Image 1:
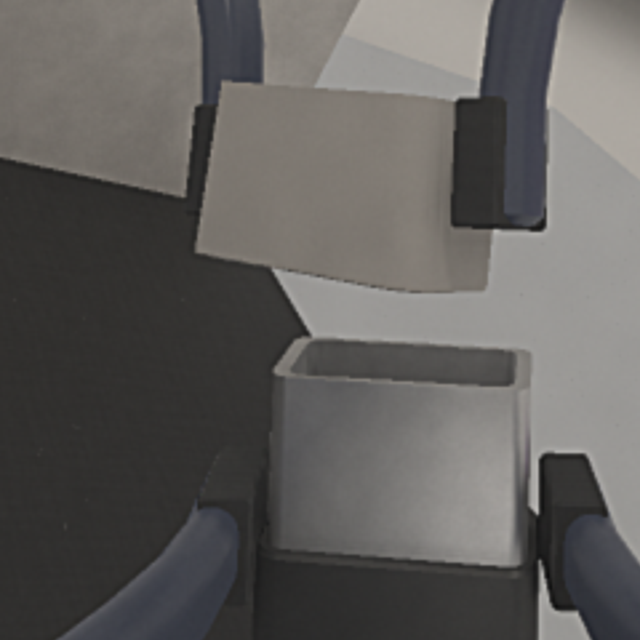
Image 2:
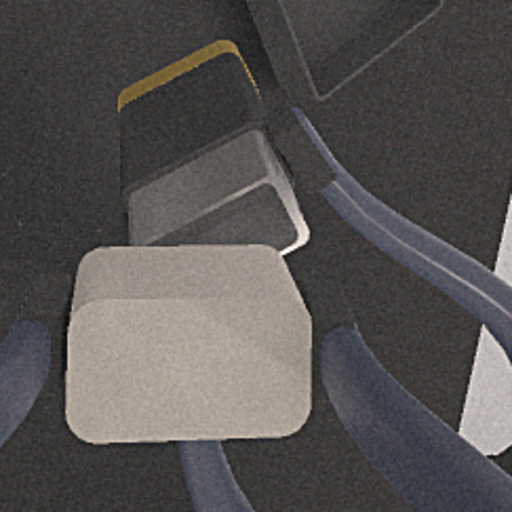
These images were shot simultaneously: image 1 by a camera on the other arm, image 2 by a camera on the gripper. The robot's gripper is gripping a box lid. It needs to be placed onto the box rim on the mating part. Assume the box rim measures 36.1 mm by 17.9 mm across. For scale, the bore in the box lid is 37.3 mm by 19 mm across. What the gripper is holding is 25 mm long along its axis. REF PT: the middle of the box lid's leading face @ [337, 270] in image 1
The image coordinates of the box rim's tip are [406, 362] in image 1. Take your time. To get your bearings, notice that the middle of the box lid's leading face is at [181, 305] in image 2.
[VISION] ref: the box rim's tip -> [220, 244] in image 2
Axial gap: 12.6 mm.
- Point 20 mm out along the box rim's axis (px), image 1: [410, 222]
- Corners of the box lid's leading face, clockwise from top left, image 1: [179, 250], [284, 252], [500, 291], [407, 294]
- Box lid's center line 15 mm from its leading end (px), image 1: [351, 166]
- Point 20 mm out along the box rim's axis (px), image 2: [232, 301]
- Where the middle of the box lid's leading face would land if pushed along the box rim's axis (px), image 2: [177, 269]
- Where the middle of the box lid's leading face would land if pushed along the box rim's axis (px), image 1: [335, 358]
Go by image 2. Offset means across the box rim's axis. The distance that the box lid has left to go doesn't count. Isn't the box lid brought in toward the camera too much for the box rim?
No
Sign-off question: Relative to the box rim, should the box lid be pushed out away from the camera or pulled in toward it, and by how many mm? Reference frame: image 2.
In toward the camera, 4 mm
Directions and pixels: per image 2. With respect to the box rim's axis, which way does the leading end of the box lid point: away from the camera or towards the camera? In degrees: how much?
11° away
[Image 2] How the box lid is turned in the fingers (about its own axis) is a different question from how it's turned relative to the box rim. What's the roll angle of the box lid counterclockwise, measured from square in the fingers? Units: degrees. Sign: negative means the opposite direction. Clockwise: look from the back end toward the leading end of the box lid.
1
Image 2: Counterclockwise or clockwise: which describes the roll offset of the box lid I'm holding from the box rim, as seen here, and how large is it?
Clockwise, 29°.
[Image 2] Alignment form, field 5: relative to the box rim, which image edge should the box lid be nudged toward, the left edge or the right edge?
Right edge
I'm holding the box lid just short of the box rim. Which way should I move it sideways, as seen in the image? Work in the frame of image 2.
Right.
